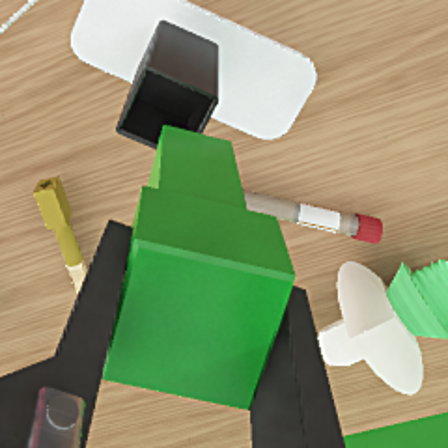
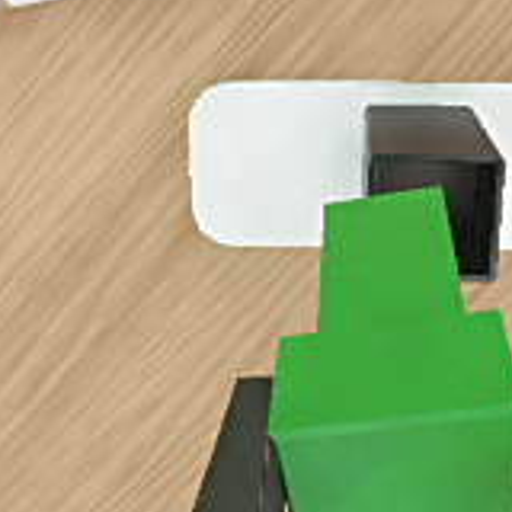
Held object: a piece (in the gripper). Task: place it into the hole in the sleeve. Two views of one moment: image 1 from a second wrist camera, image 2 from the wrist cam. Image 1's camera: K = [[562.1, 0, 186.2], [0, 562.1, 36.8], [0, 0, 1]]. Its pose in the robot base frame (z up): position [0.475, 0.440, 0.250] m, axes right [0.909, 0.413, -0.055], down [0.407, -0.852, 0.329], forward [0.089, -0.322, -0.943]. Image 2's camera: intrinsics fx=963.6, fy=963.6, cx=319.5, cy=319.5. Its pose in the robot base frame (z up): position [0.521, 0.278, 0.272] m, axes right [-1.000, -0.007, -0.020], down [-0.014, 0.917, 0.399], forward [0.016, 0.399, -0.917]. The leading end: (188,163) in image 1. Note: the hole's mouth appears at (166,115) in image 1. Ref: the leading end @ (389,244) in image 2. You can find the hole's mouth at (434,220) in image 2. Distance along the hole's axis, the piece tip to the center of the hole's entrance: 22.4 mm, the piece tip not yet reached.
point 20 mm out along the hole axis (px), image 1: (161,142)
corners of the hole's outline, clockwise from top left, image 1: (147,71), (214,100), (184,157), (120,129)
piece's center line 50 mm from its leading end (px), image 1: (191,247)
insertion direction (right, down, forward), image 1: [0.05, -0.33, 0.94]
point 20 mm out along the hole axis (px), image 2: (443,249)
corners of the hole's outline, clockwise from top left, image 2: (377,162), (498,163), (488,276), (374,274)
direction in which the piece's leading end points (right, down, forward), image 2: [0.03, -0.53, 0.85]
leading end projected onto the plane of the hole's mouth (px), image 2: (385,211)
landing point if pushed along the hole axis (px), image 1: (191,131)
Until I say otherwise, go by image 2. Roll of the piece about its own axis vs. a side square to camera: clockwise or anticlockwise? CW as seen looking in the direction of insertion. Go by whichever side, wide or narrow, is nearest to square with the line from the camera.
anticlockwise
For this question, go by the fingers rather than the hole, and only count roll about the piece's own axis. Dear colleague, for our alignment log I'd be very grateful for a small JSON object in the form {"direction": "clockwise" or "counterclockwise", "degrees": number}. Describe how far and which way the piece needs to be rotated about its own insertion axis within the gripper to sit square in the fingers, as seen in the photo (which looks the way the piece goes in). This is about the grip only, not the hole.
{"direction": "clockwise", "degrees": 7}
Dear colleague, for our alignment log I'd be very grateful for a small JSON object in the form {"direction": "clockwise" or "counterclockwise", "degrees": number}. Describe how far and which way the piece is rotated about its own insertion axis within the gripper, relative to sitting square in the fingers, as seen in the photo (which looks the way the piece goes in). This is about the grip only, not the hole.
{"direction": "counterclockwise", "degrees": 7}
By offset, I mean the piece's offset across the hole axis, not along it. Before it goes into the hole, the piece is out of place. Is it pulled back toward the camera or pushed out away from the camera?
Pulled back
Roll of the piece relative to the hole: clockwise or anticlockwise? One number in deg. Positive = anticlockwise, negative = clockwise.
+10
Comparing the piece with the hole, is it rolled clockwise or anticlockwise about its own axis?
anticlockwise
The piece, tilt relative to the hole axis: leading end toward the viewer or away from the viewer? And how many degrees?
toward, 8 degrees
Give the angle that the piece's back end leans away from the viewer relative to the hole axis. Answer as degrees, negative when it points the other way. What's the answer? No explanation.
+8
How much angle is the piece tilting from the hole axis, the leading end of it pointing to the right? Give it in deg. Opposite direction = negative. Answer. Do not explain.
+2
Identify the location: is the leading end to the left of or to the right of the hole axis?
left
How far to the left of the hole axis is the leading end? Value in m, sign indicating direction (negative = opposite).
+0.0104
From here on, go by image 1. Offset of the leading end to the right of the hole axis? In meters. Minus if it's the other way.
+0.0102
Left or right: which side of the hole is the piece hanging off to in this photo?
right
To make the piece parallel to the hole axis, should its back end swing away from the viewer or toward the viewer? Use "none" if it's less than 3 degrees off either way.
away
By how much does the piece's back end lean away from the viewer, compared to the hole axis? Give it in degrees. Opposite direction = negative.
-8
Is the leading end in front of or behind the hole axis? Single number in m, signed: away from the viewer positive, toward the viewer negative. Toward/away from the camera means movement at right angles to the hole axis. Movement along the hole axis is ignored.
+0.0051
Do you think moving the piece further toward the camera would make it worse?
No
